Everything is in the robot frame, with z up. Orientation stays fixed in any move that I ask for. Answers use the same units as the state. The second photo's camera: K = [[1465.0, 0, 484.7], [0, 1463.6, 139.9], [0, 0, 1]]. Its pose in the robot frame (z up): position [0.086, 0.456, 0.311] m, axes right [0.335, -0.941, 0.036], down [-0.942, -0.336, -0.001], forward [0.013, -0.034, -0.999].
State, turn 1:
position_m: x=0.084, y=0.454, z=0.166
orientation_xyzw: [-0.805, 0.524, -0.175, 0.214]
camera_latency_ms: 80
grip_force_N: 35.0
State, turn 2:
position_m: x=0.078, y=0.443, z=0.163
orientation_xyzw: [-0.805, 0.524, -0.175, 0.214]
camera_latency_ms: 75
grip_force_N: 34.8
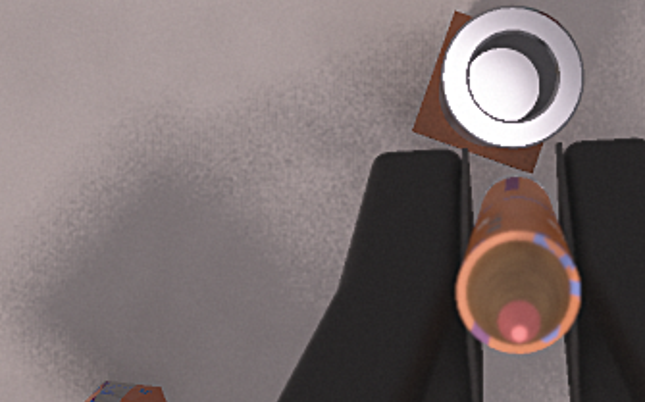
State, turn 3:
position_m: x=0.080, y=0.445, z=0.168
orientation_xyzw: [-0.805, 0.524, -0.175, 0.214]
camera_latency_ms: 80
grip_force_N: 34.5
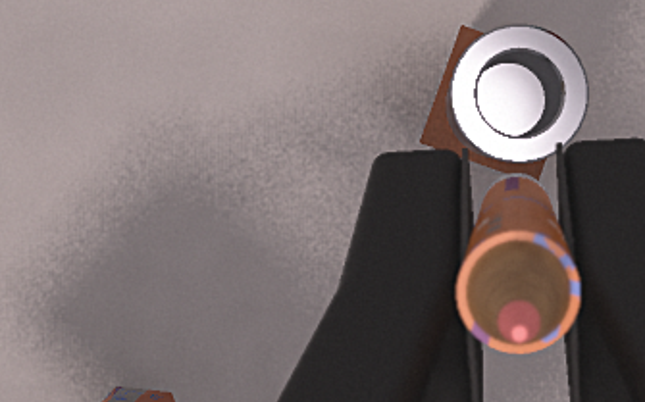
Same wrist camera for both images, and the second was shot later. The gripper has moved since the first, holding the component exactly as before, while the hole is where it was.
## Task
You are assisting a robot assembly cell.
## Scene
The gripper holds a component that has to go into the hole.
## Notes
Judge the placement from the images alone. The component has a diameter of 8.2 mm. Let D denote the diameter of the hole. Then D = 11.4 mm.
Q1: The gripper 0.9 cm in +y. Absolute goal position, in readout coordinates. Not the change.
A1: x=0.080, y=0.454, z=0.168
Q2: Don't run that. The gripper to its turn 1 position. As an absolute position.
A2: x=0.084, y=0.454, z=0.166
